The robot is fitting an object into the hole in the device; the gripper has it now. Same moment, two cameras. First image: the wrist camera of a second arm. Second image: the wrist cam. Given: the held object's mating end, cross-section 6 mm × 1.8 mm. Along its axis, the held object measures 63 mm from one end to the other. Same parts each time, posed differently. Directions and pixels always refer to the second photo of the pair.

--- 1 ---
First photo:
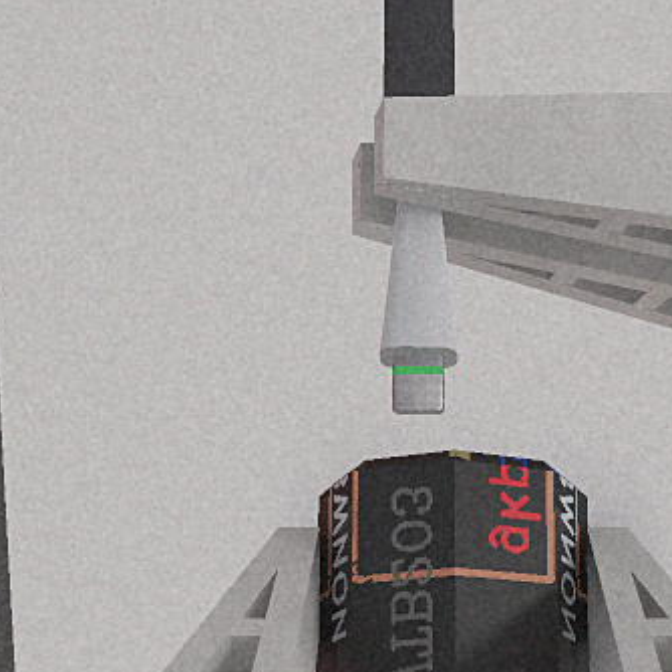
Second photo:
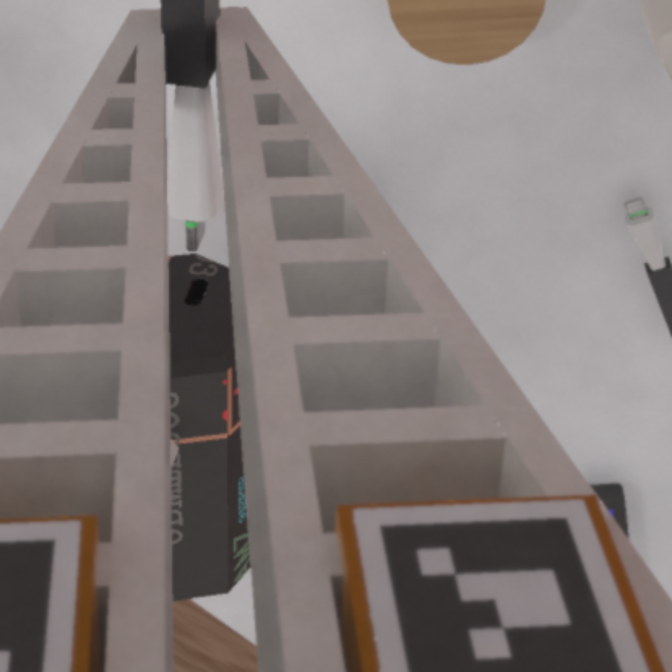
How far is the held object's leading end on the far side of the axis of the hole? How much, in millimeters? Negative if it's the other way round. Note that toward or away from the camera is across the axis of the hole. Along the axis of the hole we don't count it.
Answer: -0.2
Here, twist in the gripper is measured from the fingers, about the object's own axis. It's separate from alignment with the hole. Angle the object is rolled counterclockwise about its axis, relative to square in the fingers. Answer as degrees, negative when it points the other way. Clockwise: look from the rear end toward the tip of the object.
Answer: -16
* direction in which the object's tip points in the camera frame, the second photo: [0.00, 0.88, 0.48]

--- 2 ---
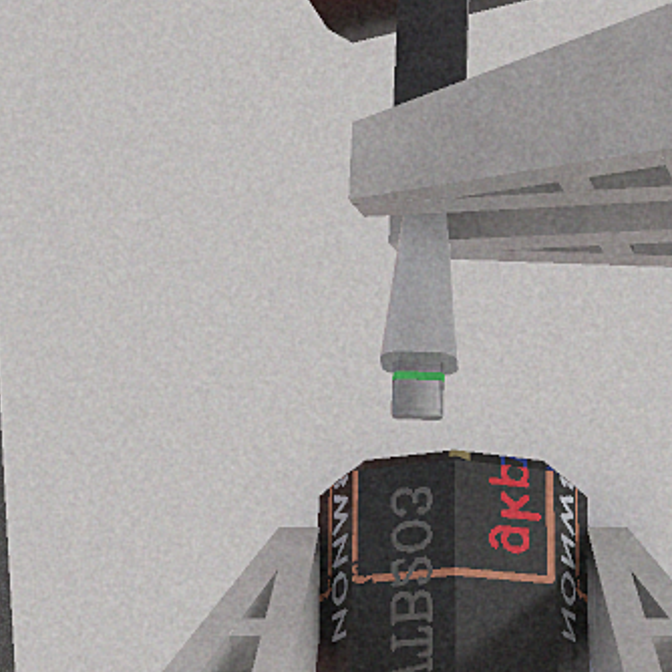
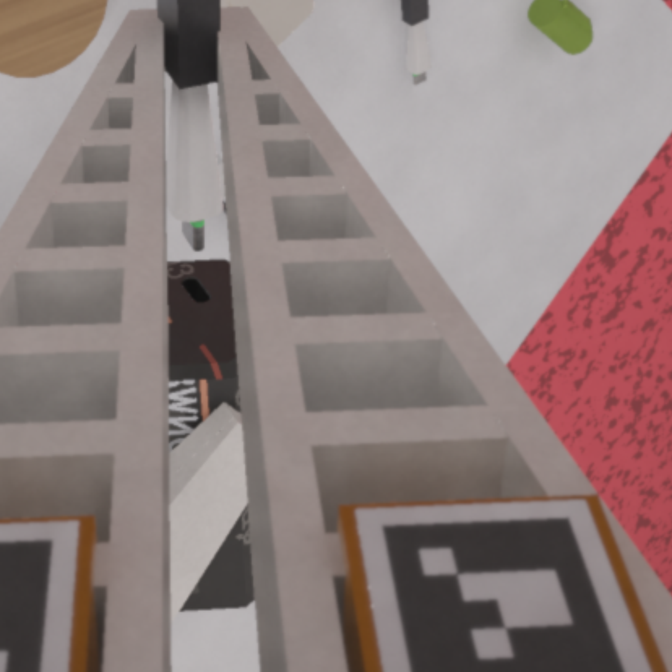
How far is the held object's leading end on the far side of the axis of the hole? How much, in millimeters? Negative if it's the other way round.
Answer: 0.1
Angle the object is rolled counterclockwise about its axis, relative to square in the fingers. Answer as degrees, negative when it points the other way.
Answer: 19
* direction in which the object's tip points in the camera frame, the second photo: [0.00, 0.88, 0.48]

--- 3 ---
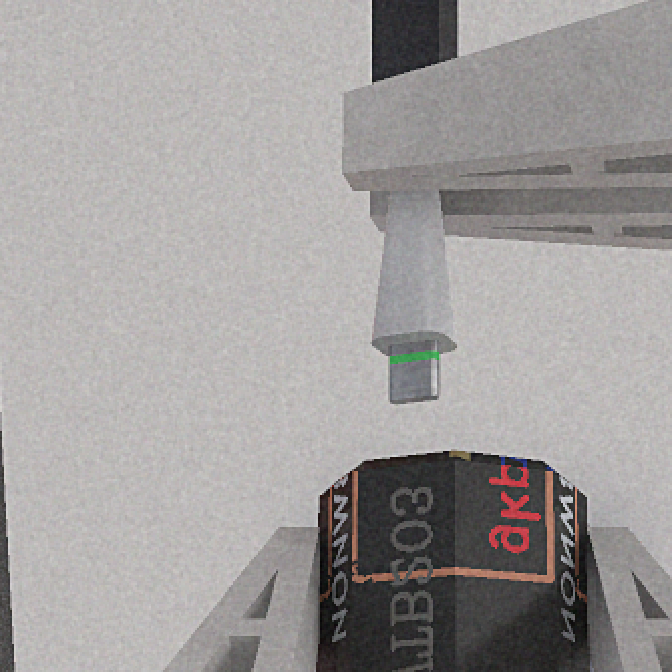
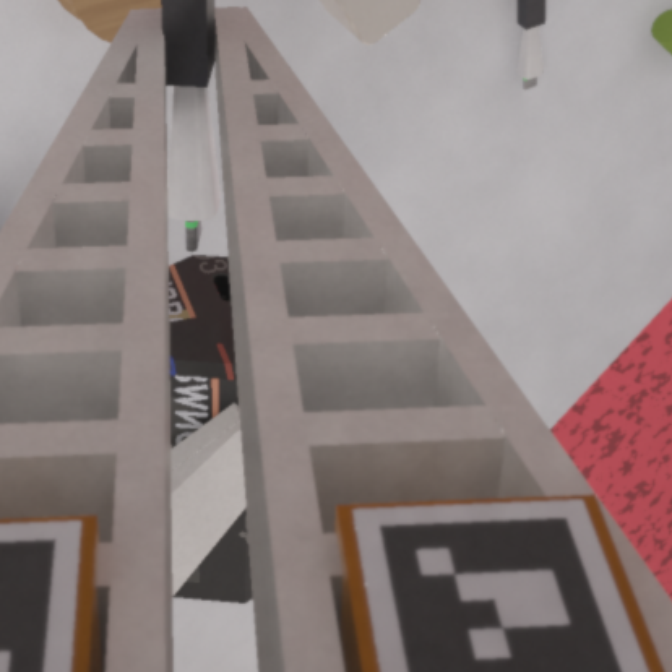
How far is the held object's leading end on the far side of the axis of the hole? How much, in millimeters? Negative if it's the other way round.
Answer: -0.9
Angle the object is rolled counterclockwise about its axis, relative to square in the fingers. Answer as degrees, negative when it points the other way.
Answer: -9
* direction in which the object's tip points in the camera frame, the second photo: [0.00, 0.88, 0.48]

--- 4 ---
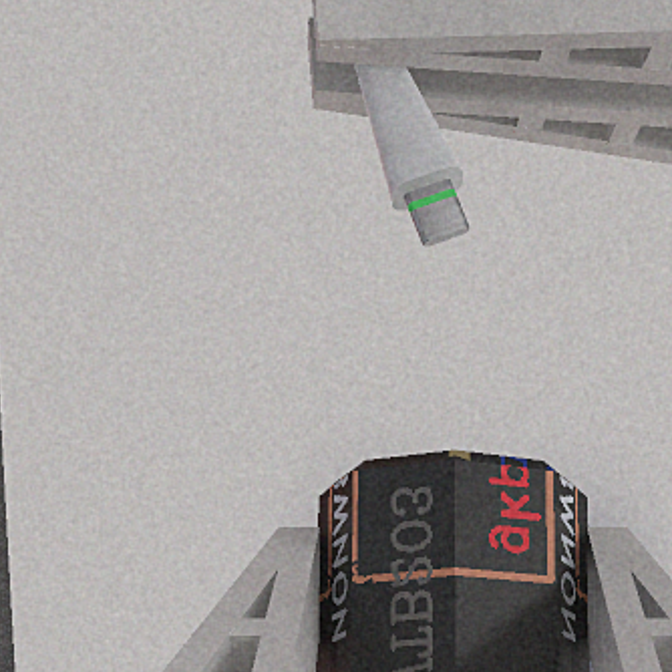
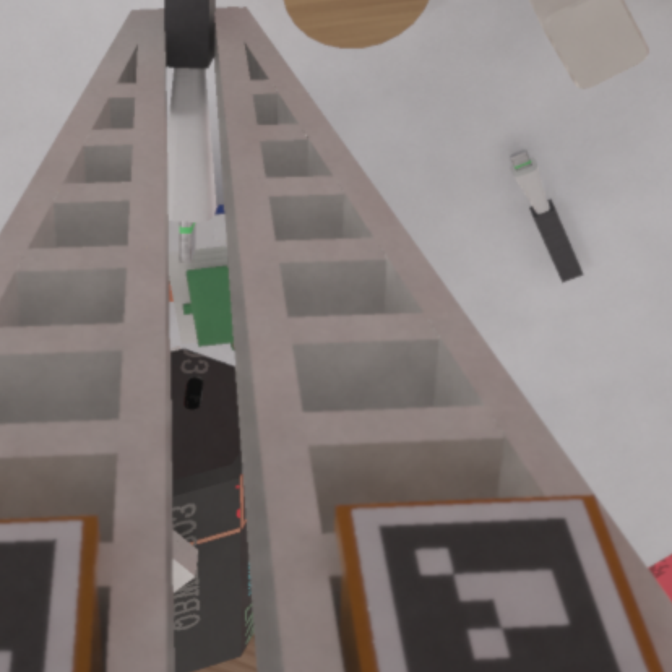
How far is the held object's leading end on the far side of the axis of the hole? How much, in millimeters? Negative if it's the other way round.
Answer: -3.4
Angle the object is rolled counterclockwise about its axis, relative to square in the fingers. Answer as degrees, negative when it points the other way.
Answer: -8
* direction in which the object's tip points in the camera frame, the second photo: [-0.02, 0.97, 0.24]
